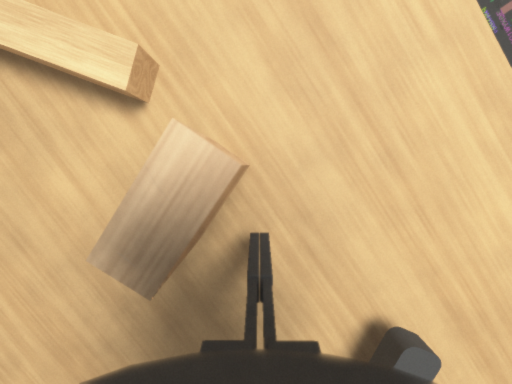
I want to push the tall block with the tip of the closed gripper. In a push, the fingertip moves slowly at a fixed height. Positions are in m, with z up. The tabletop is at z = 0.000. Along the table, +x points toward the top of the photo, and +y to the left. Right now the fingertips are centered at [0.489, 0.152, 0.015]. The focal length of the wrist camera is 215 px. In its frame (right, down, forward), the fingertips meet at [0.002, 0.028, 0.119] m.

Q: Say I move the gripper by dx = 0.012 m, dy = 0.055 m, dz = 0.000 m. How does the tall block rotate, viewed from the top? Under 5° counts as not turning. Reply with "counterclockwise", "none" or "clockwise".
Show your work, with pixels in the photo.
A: The push goes from [259, 243] to [159, 222].
In the photo, it goes mostly left.
The center of mass is at [191, 198]. Projected to the push's height, it's at [201, 194].
The push's line passes below the center of mass.
Pushing left, below the center of mass, turns it clockwise.
Answer: clockwise
